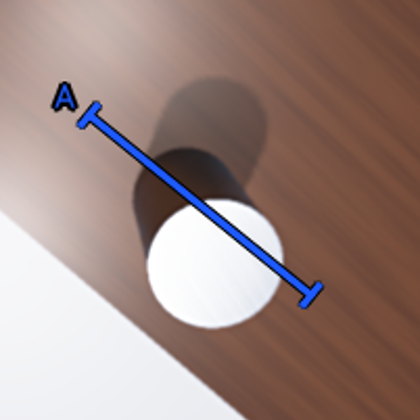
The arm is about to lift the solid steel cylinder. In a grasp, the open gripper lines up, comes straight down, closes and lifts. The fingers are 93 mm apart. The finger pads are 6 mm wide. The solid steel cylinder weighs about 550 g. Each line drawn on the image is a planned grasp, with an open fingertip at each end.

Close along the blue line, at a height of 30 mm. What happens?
It's held firmly, and lifts cleanly.
